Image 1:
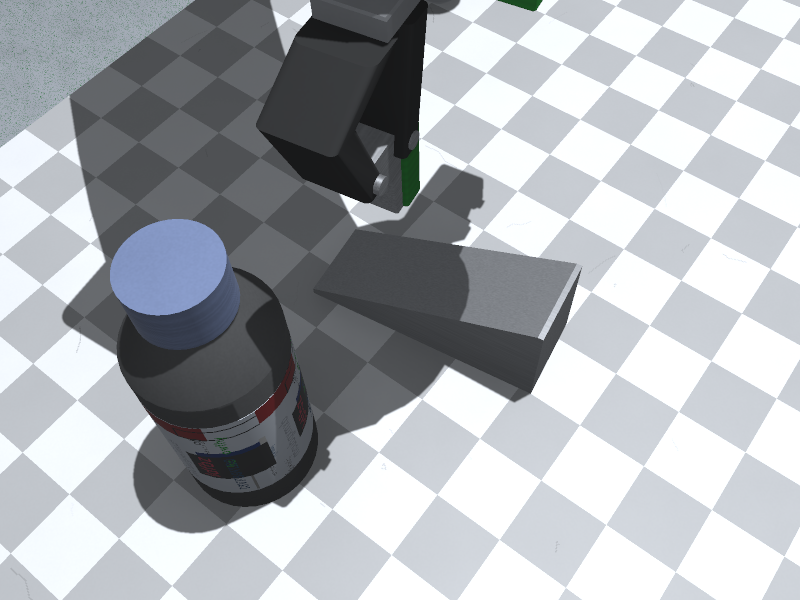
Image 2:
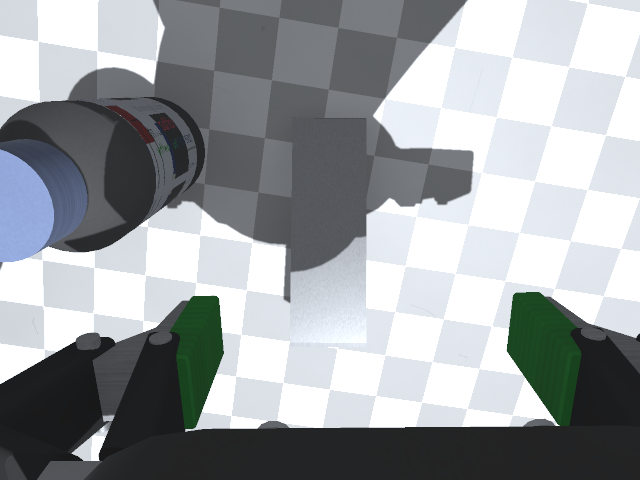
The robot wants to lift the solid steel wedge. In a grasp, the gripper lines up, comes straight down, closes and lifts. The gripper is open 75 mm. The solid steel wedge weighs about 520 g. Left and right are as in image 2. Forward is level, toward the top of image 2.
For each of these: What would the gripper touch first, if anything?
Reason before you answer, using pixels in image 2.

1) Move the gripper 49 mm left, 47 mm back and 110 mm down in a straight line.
Path of the gripper's tip: [364, 324] to [248, 305]
Height above the table: 109 mm to -1 mm
After 85 mm, a finger hits the solid steel wedge at [364, 326].
Answer: The solid steel wedge
